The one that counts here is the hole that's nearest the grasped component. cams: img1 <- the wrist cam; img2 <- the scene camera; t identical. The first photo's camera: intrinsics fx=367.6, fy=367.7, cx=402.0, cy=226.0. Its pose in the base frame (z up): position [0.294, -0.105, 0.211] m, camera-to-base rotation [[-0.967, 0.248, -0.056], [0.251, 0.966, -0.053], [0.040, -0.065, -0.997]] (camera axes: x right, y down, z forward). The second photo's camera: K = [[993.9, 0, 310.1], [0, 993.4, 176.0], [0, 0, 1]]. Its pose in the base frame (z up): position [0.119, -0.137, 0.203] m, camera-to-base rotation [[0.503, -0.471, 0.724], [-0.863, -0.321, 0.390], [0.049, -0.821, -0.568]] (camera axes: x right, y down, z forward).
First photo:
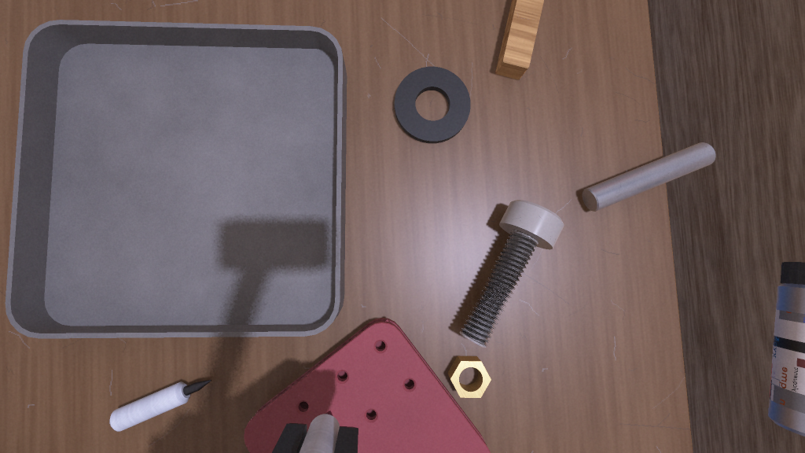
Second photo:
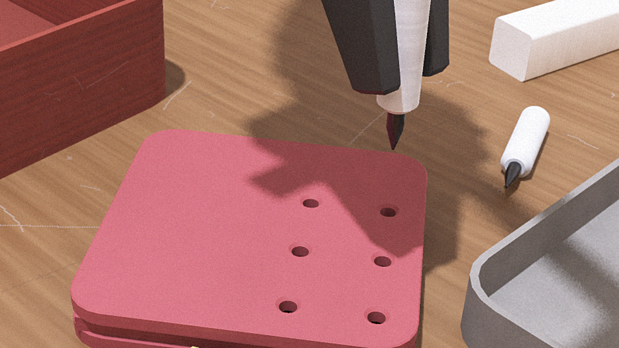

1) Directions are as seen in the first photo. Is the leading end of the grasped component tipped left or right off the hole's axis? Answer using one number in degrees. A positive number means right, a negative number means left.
-1

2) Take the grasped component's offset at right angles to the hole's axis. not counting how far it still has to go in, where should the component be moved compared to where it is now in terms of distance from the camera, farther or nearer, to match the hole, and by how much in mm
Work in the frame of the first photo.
nearer, 1.2 mm

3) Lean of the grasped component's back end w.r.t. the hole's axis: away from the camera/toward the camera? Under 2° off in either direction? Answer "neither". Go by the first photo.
neither

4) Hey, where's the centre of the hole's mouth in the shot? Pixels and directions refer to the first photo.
(342, 376)

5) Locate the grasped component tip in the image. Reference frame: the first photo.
(330, 411)

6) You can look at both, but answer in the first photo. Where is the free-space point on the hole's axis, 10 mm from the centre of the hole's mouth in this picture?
(339, 383)

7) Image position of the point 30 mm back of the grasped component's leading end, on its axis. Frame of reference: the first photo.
(318, 450)

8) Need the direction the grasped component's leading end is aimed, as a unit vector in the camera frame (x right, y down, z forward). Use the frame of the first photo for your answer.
[-0.07, 0.07, 0.99]

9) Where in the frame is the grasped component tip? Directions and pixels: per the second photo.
(392, 149)

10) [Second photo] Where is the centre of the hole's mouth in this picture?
(383, 259)

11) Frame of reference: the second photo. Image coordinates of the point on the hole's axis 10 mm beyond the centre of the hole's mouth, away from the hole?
(386, 232)

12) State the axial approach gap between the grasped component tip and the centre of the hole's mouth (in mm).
38.5 mm

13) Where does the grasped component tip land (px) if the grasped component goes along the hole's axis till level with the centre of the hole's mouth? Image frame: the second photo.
(380, 256)

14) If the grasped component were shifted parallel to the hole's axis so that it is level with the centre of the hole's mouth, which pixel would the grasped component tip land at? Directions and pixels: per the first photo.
(341, 379)

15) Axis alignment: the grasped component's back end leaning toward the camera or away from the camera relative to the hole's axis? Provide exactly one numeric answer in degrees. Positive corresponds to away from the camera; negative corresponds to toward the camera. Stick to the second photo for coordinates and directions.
-2

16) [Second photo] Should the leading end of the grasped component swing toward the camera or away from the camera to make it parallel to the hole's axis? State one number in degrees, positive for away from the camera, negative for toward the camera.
-2
